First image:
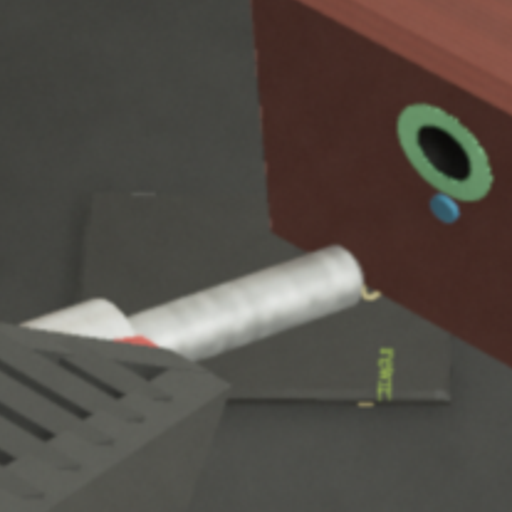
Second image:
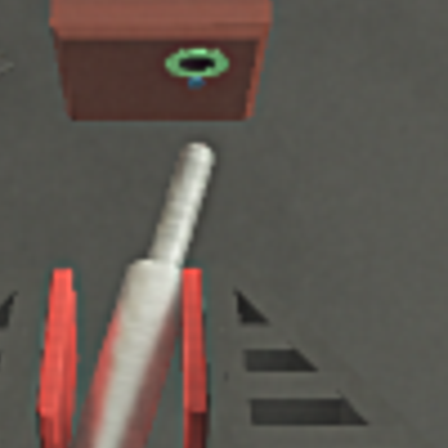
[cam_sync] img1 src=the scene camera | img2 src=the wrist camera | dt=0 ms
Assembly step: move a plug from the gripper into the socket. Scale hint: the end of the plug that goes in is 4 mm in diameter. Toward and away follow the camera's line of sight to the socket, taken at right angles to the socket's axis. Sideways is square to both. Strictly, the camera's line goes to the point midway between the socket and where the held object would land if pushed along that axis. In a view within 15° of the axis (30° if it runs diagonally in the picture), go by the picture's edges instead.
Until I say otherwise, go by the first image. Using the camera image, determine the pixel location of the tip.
(349, 273)

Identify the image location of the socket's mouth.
(444, 152)

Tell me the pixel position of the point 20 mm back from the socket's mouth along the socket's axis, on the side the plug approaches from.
(247, 341)

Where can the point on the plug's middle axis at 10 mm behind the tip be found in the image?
(220, 318)

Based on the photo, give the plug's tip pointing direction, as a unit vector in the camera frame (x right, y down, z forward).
[0.75, -0.34, 0.57]

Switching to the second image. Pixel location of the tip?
(198, 150)

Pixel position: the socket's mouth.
(196, 63)

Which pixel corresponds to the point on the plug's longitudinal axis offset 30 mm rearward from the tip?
(130, 374)

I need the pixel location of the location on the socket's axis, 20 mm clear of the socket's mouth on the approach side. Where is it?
(200, 223)

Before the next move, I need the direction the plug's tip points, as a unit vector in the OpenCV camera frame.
[0.25, -0.82, 0.51]

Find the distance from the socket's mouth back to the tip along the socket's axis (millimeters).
10.1 mm

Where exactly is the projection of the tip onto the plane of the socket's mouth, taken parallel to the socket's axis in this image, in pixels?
(197, 72)

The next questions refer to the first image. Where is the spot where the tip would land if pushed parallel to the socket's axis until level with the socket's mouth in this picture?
(446, 180)

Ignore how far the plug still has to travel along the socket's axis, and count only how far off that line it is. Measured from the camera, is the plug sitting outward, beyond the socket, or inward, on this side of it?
Outward

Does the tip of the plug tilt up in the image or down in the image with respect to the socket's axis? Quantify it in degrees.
Down, 20°

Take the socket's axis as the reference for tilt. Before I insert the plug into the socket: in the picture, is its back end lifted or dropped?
Lifted

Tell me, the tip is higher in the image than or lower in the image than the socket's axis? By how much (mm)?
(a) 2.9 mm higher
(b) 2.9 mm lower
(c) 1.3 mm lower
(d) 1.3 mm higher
c

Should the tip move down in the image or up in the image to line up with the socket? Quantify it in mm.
Up, 1.3 mm

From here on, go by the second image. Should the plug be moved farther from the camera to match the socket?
No

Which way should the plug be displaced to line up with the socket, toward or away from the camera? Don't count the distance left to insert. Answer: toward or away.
toward
